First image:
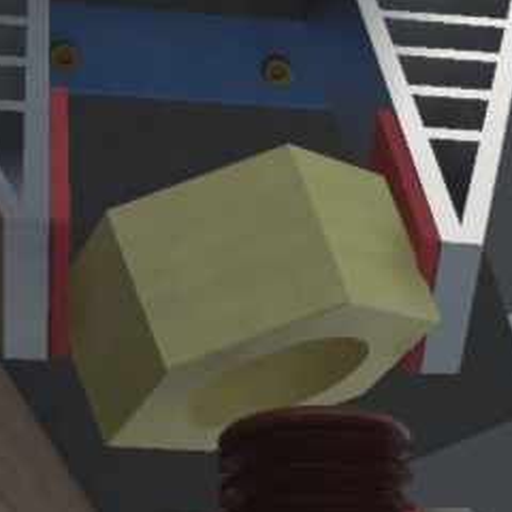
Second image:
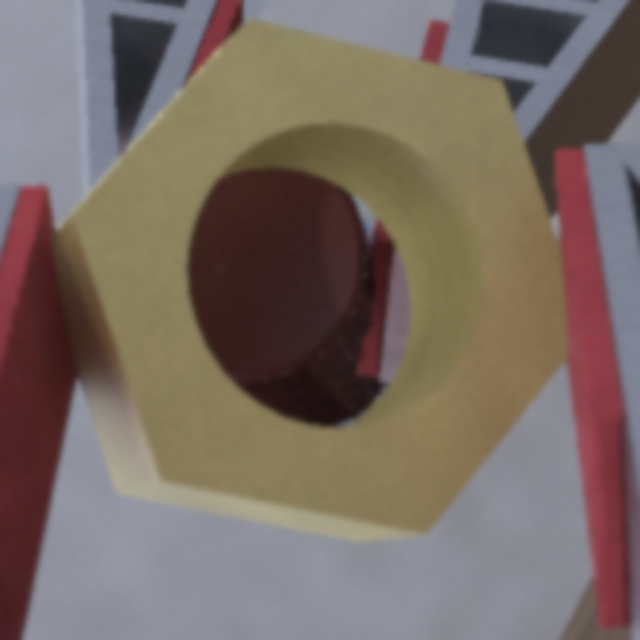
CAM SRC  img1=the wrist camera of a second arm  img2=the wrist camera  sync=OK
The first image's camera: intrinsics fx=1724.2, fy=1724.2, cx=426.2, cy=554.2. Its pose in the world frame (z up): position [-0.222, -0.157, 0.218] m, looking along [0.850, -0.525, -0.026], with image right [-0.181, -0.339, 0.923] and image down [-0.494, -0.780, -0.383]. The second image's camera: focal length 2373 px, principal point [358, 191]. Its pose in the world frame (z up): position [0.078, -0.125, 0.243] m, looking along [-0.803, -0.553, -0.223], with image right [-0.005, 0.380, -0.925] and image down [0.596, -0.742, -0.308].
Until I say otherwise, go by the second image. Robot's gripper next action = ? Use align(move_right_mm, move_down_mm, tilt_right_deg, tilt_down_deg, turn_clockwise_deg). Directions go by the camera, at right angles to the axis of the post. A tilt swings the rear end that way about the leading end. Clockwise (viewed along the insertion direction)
align(-3.4, -4.6, -19, 0, 0)
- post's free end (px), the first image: [314, 434]
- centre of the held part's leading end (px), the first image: [275, 383]
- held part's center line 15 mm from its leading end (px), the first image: [224, 254]
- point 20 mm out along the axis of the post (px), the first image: [308, 248]
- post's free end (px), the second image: [242, 257]
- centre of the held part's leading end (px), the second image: [277, 304]
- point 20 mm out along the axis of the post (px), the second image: [212, 216]
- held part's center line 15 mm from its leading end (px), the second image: [329, 278]
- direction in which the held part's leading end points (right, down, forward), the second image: [-0.27, 0.17, 0.95]
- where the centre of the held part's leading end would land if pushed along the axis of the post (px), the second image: [285, 316]
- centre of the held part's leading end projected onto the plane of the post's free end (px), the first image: [276, 448]
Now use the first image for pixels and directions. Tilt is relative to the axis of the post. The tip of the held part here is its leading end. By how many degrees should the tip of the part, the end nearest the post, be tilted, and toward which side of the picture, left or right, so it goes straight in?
19° to the left
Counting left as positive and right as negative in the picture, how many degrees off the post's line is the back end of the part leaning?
19°
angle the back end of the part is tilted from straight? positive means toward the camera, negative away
+2°
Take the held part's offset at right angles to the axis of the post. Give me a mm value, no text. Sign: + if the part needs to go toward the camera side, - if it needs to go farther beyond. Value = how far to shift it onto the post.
4.2
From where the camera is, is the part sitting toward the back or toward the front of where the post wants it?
back
